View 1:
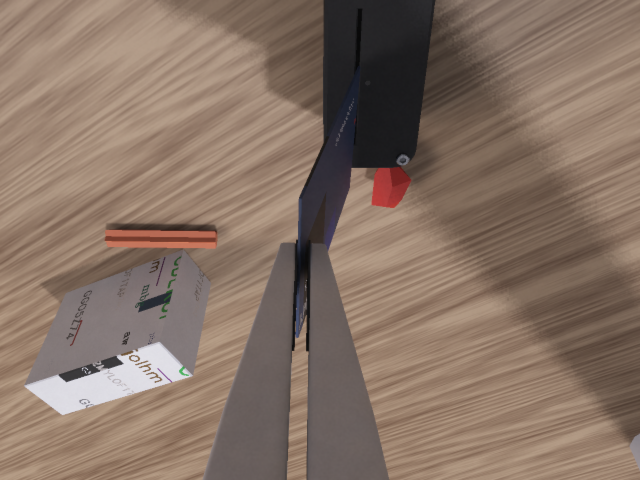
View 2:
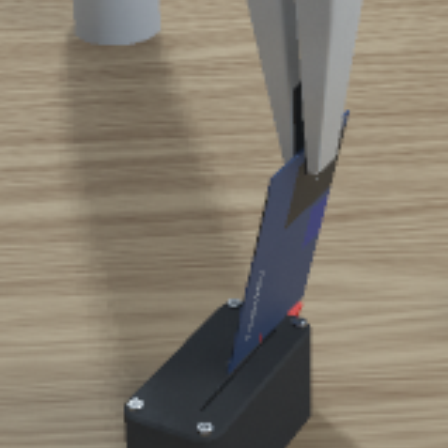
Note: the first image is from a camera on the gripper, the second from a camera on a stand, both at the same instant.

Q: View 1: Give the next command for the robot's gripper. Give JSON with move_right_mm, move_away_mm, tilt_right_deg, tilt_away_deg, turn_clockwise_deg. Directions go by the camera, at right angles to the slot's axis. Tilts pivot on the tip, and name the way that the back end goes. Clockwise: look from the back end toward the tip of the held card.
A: {"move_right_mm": 3.2, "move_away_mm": -19.5, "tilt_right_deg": 13, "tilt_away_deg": 3, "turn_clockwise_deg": -2}
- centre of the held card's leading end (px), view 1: [353, 131]
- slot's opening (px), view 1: [356, 82]
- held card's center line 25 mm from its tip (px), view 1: [341, 164]
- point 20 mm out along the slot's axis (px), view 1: [359, 108]
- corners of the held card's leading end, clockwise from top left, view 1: [358, 69], [360, 69], [350, 184], [348, 184]
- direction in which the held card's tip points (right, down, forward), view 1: [0.23, -0.61, 0.76]
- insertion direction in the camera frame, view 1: [0.00, -0.65, 0.76]
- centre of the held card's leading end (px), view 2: [266, 334]
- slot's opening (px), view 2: [239, 367]
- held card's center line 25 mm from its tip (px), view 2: [278, 281]
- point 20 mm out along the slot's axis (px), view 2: [237, 319]
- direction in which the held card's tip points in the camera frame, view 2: [-0.12, 0.83, 0.54]
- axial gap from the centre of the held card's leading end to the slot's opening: 2.0 mm
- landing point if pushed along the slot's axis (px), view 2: [266, 339]
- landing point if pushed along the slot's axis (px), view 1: [353, 128]

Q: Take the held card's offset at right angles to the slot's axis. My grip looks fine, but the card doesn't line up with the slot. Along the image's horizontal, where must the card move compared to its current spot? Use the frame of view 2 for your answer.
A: To the left of it.

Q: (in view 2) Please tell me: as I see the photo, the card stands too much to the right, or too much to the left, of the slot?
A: Too much to the right
